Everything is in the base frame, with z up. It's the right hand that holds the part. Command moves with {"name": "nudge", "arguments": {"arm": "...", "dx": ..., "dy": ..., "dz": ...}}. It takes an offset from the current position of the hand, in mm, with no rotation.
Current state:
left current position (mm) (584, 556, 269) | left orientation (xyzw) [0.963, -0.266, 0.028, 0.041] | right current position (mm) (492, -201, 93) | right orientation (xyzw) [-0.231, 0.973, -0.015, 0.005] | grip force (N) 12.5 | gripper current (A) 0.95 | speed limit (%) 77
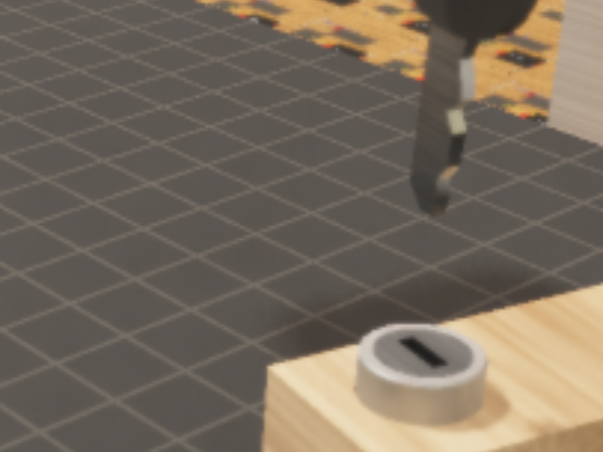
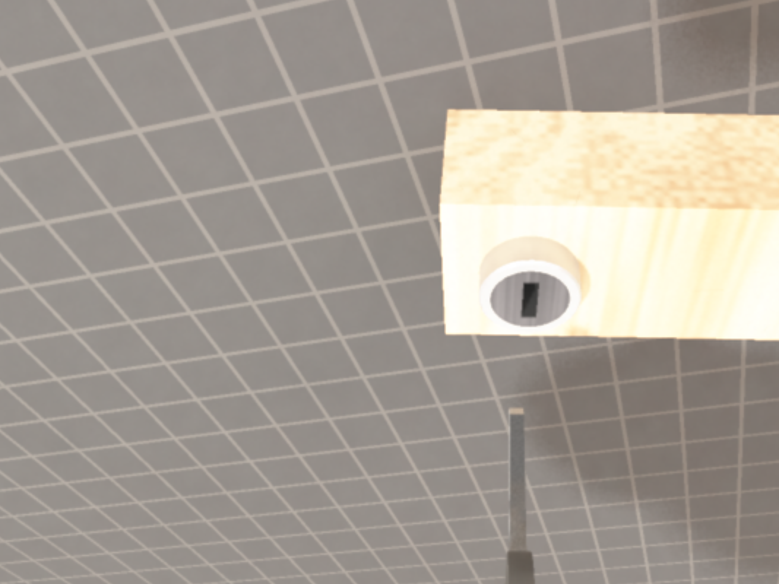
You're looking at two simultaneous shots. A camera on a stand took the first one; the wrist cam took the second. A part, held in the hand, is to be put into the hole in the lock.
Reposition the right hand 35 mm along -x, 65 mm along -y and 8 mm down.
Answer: {"name": "nudge", "arguments": {"arm": "right", "dx": -35, "dy": -65, "dz": -8}}
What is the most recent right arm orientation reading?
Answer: [-0.231, 0.973, -0.015, 0.005]
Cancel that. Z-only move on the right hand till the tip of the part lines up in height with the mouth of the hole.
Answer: {"name": "nudge", "arguments": {"arm": "right", "dx": 0, "dy": 0, "dz": -23}}
